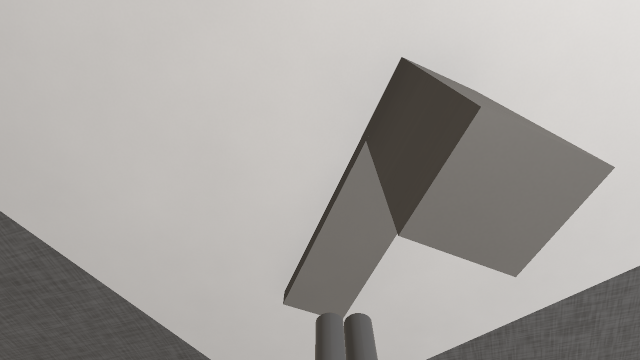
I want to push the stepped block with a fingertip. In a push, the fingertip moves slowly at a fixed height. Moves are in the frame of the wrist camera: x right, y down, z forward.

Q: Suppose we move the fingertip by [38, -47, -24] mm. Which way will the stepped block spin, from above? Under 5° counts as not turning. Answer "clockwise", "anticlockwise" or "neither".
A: neither
